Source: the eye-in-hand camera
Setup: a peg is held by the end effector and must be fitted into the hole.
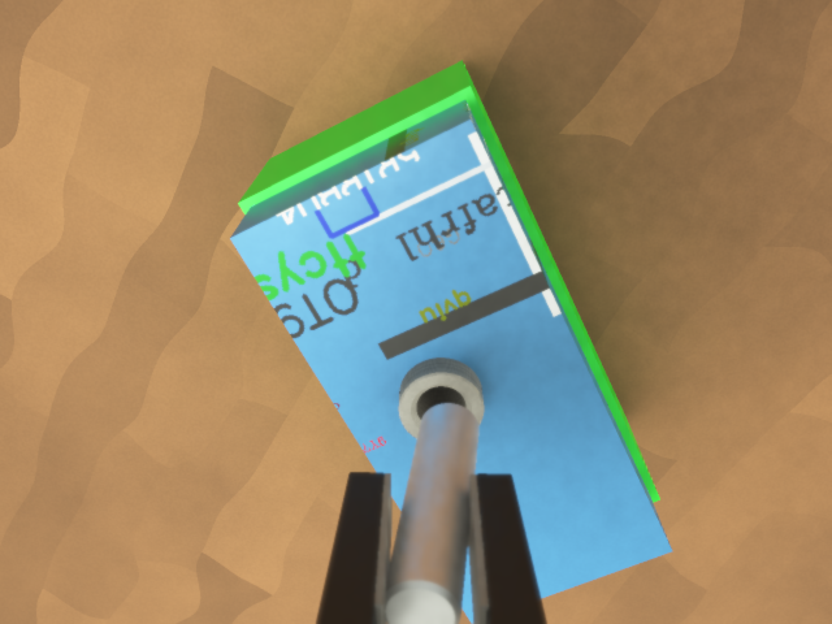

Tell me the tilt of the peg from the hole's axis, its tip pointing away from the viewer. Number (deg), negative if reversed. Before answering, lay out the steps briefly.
If it were straight, the peg would be seen about 33° from end-on
It's seen about 34° from end-on
Its back end leans 34 - 33 = 1° away from the viewer, so its tip points toward the viewer
Answer: -1
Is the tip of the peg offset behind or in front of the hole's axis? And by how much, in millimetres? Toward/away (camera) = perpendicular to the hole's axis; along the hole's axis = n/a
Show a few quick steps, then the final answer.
Tip at (450, 426), hole at (441, 410)
Gap along the axis ≈ 25.1 mm
Pushed straight in, it lands at (446, 356)
Its miss has a component of 54.3 px toward the viewer
Scale that way ≈ 4.36 px/mm
Offset = 54.3 / 4.36 = 12.5 mm
Answer: in front, 12.5 mm
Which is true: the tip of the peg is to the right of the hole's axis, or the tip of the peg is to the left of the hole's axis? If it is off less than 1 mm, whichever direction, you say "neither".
right
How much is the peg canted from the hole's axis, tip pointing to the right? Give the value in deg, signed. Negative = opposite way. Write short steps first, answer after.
Tip at (450, 426)
30 mm back along its center line: (430, 549)
If it were straight, that would be at (455, 548)
The difference has a component of 25.5 px to the left
At about 7.42 px/mm, that's 25.5 / 7.42 = 3.4 mm
Its back end leans asin(3.4 / 30) = 7° that way, so its tip points to the right
Answer: 7
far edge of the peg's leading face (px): (450, 447)
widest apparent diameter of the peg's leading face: 51 px
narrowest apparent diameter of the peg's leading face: 42 px
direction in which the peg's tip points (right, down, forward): [0.13, -0.43, 0.89]
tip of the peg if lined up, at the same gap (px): (443, 486)
